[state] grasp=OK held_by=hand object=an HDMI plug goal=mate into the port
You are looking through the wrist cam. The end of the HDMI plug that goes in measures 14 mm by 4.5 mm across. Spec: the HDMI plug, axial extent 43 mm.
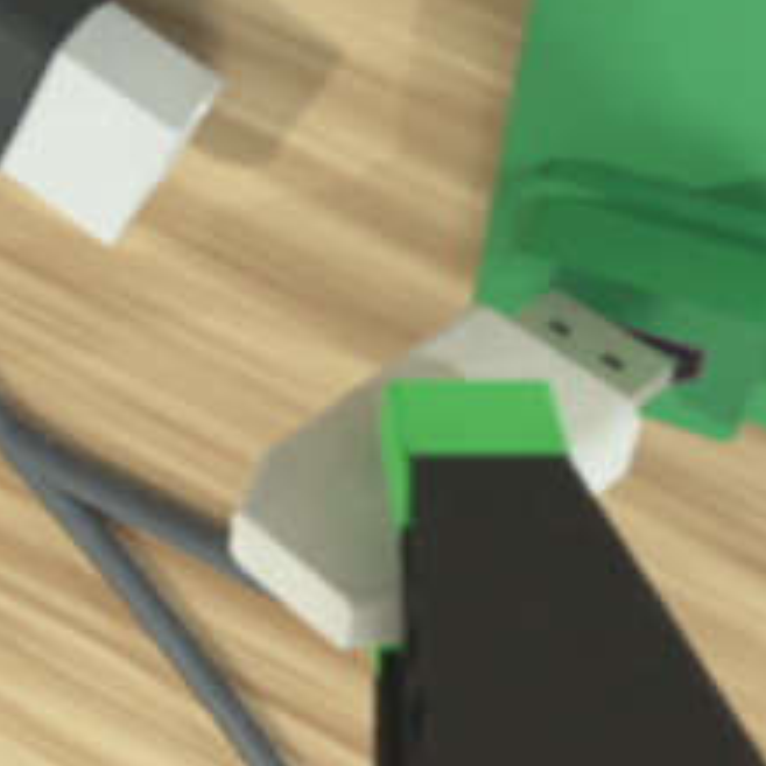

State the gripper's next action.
Swing the HDMI plug's rear end 22 deg right and 5 deg toward the camera, pivoting on its tip. Move the HDMI plug 1.3 mm right and 2.8 mm away from the camera. Then slide it straight in.
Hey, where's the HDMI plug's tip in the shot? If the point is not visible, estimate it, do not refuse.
(610,340)
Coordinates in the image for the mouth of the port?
(621,348)
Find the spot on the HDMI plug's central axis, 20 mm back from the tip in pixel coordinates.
(470,445)
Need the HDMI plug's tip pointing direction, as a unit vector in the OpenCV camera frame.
[0.76, -0.49, 0.42]
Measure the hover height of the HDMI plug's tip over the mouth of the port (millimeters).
2.7
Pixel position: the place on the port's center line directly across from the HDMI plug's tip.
(614,365)
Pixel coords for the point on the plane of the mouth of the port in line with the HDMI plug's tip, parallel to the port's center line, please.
(618,323)
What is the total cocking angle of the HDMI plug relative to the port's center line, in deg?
22
